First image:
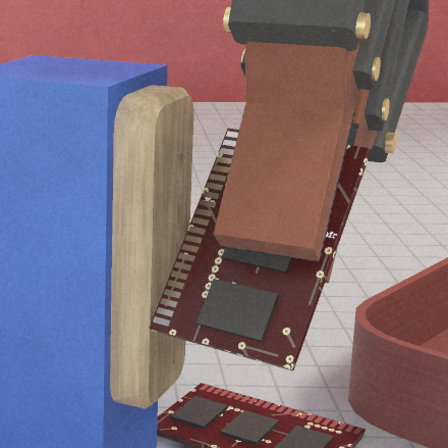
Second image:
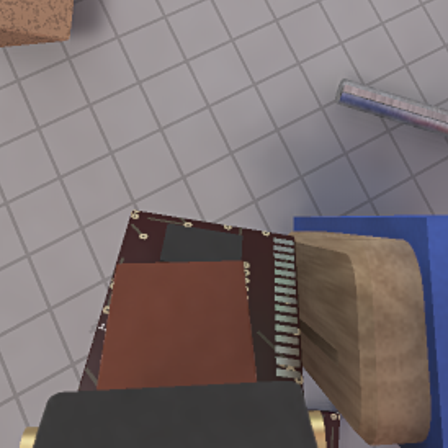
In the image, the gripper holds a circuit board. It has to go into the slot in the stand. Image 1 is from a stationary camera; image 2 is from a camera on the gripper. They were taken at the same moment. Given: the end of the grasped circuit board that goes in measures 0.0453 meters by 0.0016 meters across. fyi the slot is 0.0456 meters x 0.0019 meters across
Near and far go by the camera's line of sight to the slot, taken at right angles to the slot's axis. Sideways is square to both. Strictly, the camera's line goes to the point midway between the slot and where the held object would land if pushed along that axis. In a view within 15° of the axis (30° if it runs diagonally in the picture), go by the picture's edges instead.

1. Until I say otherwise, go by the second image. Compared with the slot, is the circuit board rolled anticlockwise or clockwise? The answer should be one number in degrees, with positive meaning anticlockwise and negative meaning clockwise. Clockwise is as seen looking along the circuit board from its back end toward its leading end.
-38.9
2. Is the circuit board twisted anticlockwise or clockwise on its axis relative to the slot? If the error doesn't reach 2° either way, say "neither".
Clockwise
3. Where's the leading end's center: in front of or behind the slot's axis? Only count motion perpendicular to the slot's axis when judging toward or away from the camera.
In front
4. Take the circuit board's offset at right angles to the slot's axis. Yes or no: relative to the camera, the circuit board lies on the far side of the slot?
No
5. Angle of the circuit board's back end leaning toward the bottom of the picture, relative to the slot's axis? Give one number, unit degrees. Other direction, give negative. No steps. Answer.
-9.7
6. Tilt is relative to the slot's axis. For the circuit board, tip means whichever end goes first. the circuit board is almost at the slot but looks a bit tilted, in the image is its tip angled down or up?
its tip is angled down.
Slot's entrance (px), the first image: [177, 261]
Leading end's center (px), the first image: [190, 227]
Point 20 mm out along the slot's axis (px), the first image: [272, 277]
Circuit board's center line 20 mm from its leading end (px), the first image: [280, 246]
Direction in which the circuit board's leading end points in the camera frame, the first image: [-0.77, -0.17, 0.62]
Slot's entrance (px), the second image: [306, 330]
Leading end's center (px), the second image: [299, 338]
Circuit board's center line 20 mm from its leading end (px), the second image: [171, 319]
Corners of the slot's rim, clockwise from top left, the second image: [285, 306], [337, 351], [338, 366], [285, 316]
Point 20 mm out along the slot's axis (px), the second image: [185, 335]
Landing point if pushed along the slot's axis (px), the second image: [315, 337]
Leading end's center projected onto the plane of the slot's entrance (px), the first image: [178, 225]
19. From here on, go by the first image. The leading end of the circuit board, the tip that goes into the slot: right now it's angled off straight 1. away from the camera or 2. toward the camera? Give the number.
1
